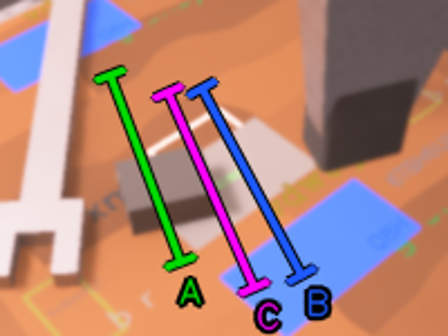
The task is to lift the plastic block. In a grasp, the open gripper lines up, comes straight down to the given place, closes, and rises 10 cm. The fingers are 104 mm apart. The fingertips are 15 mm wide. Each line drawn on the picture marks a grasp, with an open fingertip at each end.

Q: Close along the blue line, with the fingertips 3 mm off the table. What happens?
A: The fingers miss it, and close on air.
